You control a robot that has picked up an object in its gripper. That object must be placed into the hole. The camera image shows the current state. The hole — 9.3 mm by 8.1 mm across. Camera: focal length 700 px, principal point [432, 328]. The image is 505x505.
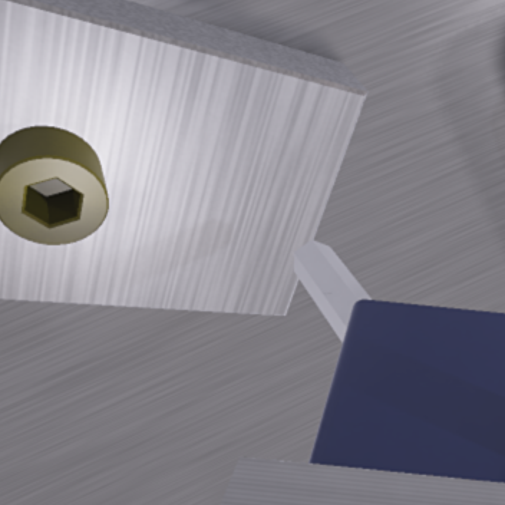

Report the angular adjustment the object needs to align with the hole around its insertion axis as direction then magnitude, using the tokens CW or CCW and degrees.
CW 17
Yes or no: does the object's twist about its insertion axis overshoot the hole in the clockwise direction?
No
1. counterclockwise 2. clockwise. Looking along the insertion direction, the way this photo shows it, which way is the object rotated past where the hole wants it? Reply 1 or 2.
1
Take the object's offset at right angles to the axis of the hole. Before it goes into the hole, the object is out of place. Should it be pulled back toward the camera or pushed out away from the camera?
Pulled back
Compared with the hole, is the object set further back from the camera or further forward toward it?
Further back
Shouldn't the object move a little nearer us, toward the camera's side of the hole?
Yes
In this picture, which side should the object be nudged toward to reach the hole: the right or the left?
It should be nudged toward the left.
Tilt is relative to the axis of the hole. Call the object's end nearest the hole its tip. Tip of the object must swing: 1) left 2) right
2
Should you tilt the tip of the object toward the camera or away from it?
toward
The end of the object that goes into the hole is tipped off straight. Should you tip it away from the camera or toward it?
toward
